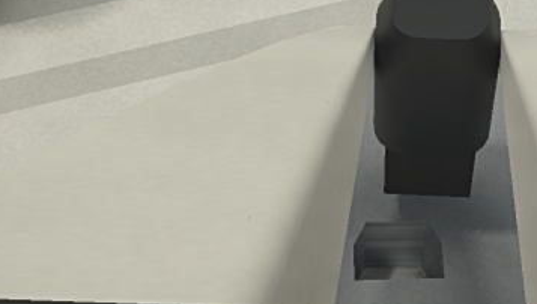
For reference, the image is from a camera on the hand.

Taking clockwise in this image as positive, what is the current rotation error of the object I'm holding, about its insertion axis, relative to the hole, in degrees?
+5°
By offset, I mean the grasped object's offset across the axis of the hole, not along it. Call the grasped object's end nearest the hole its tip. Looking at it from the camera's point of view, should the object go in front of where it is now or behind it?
front
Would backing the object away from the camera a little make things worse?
Yes
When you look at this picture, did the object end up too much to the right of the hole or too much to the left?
right
